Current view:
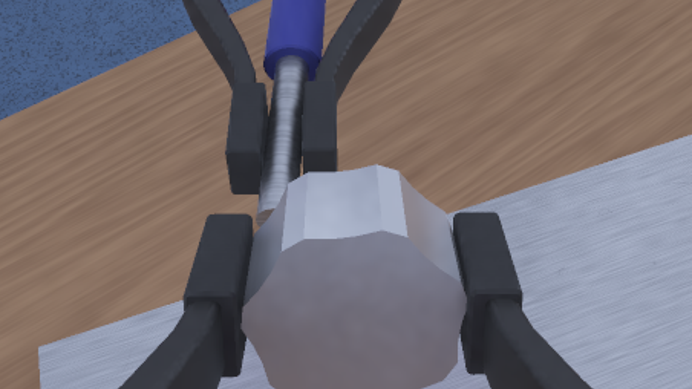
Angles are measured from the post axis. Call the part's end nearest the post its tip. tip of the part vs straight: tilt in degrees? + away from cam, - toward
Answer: +20°
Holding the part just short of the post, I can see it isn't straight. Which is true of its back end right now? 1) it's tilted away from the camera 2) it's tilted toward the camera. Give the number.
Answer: 2
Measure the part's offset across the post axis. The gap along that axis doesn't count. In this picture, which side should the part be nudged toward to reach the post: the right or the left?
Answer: It should be nudged toward the left.
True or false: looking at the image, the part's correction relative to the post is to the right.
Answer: False
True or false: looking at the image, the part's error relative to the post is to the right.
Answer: True
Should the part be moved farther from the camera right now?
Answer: Yes
